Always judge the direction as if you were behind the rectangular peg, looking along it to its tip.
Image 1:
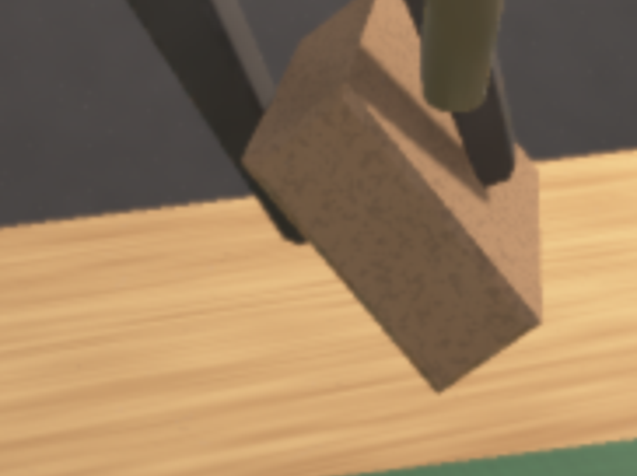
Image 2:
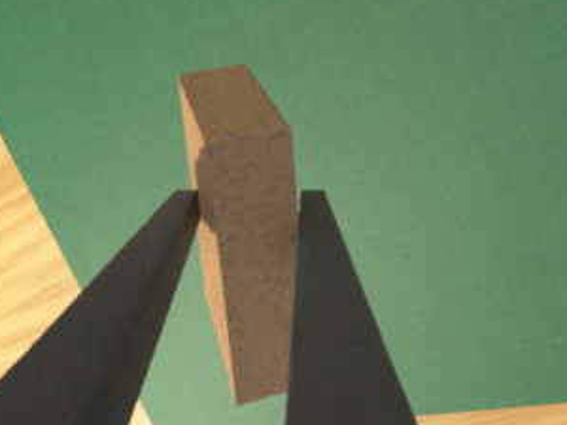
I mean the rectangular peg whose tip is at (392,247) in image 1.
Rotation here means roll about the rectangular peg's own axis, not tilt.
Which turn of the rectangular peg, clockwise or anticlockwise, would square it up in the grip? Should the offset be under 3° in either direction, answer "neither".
Anticlockwise
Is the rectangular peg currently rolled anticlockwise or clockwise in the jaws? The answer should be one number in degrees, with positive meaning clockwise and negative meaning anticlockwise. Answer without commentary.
18
